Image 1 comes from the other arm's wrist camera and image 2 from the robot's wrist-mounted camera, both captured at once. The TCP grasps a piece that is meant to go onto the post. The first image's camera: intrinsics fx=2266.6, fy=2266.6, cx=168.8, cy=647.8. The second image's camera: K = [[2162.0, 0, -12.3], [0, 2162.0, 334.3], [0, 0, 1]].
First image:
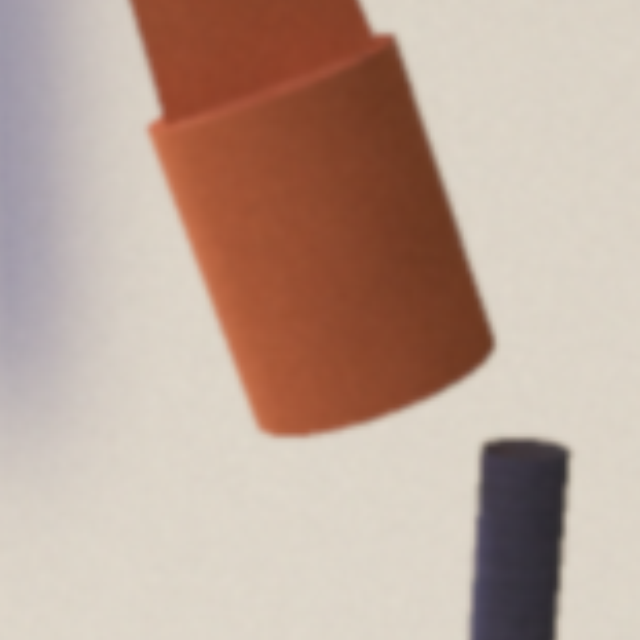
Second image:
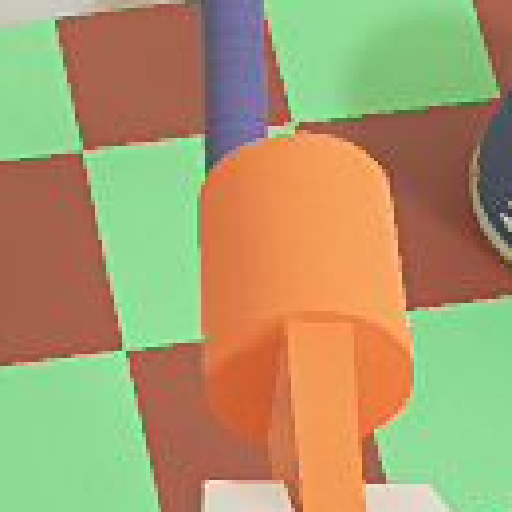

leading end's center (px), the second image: (292, 202)
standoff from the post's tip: 3.2 mm
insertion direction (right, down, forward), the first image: [-0.02, 0.94, 0.34]
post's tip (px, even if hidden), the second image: (237, 215)
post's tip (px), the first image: (525, 448)
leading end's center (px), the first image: (376, 386)
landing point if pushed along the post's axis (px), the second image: (291, 170)
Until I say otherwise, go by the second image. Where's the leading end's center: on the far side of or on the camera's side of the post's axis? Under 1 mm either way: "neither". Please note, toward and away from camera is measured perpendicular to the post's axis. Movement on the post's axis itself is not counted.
camera's side
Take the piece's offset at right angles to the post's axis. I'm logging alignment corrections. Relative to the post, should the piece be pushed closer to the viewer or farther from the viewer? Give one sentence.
It should be pushed farther from the viewer.
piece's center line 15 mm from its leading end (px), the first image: (303, 176)
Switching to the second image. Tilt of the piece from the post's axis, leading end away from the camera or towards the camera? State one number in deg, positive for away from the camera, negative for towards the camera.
21
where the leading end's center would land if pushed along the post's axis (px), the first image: (374, 431)
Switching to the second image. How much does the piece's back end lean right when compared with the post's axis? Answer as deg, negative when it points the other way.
2
